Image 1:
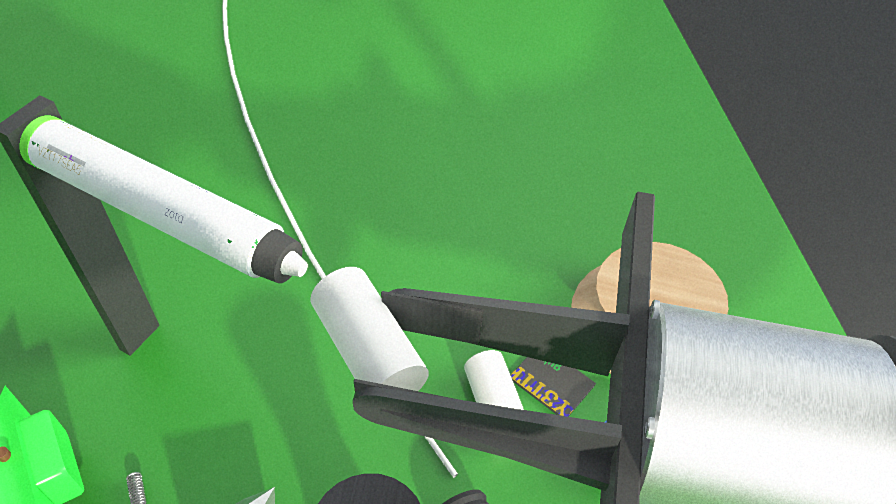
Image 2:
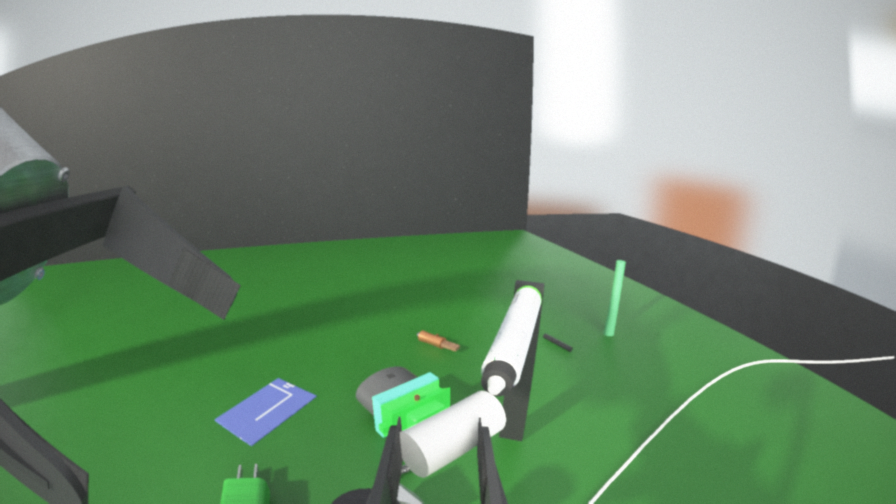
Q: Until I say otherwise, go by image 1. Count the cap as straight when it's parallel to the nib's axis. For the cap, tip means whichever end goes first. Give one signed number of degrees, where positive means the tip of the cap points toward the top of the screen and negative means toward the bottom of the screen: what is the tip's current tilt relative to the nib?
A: 26

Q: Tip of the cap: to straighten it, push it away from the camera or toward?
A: Toward

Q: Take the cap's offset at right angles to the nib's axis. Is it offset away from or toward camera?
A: Away

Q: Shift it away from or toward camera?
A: Toward
